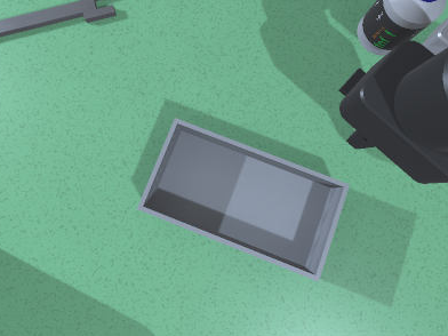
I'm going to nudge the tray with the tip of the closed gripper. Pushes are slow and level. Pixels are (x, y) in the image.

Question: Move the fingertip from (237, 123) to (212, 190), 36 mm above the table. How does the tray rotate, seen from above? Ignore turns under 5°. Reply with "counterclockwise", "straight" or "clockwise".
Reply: counterclockwise
